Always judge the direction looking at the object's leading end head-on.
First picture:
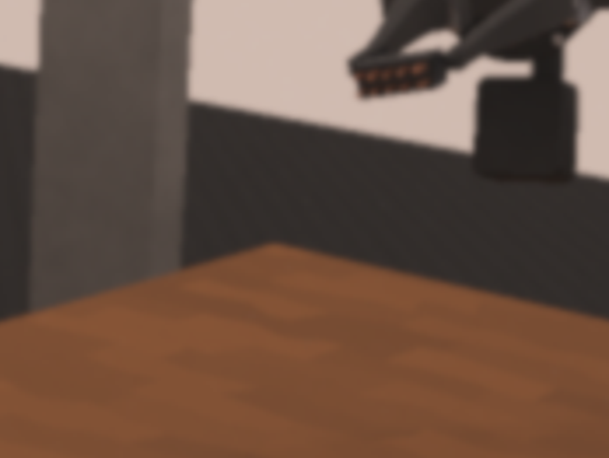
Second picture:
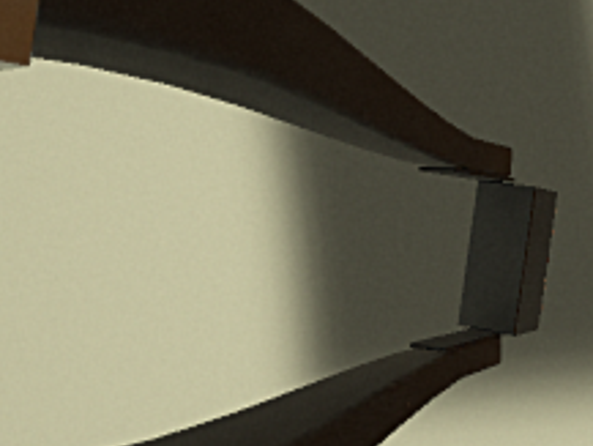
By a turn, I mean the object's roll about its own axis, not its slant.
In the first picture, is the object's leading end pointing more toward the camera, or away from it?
toward
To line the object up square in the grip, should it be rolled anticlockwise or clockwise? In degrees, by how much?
clockwise, 5°
